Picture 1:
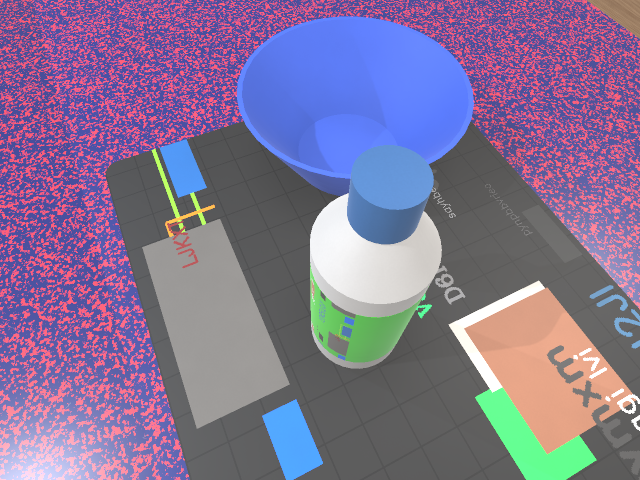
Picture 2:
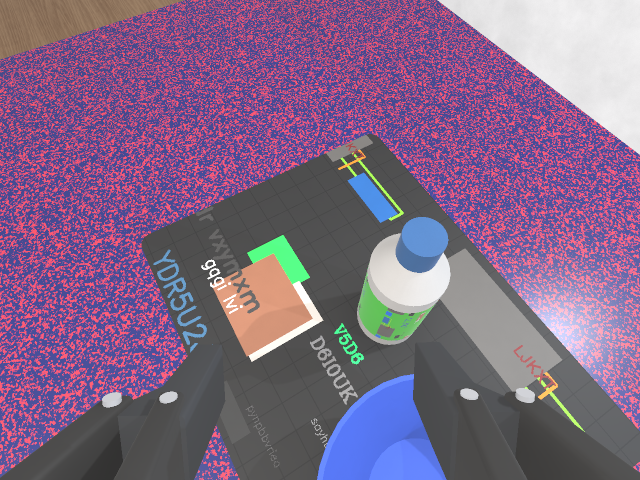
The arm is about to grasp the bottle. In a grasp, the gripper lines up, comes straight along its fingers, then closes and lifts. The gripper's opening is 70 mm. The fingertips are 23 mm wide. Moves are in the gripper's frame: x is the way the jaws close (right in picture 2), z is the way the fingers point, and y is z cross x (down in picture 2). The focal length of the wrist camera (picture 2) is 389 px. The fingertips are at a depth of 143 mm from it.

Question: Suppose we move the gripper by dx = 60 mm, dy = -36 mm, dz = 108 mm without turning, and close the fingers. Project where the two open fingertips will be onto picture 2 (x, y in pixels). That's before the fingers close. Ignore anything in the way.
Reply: (357, 228) and (469, 227)

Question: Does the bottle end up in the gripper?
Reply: Yes.
